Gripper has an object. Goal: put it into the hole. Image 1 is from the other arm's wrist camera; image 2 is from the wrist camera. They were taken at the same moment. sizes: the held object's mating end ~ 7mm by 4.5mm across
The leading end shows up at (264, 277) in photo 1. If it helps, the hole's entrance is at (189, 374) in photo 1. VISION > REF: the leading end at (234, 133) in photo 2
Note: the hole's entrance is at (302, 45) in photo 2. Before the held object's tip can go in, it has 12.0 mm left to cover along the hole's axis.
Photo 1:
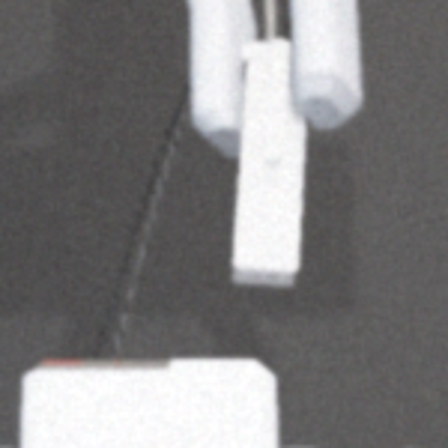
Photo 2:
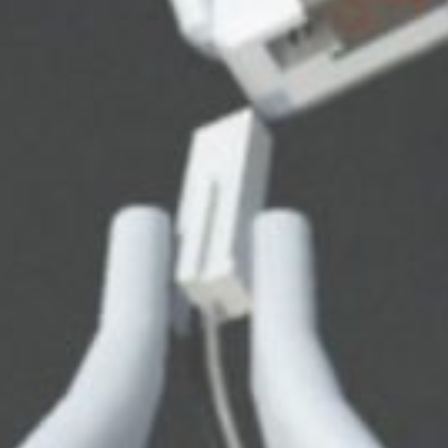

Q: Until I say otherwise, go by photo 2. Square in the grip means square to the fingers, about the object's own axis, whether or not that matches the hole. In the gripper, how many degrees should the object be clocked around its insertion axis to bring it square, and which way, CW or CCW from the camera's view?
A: 31° CW
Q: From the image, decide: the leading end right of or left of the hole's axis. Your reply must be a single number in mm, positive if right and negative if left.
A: -8
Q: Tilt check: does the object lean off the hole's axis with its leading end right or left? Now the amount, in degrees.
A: Right, 5°
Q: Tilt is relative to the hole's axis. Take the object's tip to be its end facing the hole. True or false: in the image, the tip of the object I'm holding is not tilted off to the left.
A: True
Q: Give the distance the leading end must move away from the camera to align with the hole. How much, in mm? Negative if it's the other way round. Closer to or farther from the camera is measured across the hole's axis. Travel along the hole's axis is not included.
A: -4
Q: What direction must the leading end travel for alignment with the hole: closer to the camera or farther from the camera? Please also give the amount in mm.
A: Closer, 4 mm
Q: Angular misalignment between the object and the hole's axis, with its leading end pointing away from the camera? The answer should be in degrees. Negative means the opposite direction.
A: 0
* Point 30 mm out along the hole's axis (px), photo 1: (186, 141)
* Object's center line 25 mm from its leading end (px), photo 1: (276, 85)
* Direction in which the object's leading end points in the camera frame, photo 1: [-0.08, 0.96, -0.26]
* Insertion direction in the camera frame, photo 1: [0.00, 0.95, -0.30]
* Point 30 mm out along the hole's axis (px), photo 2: (312, 199)
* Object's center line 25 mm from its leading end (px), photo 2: (209, 278)
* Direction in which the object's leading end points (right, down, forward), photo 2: [0.13, -0.62, 0.77]
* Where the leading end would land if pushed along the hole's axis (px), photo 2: (234, 77)
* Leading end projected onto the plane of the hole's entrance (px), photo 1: (266, 373)
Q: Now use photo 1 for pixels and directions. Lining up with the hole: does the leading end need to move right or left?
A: Left
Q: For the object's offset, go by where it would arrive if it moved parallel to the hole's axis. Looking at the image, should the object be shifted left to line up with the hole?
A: Yes
